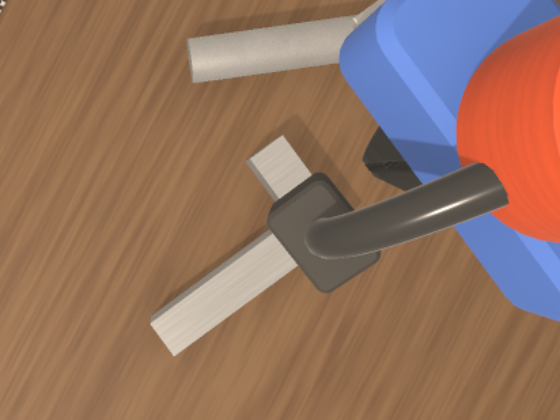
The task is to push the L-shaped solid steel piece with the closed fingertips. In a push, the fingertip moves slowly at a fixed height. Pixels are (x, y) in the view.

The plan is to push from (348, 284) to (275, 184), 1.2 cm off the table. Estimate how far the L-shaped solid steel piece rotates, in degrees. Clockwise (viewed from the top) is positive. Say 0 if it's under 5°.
-36
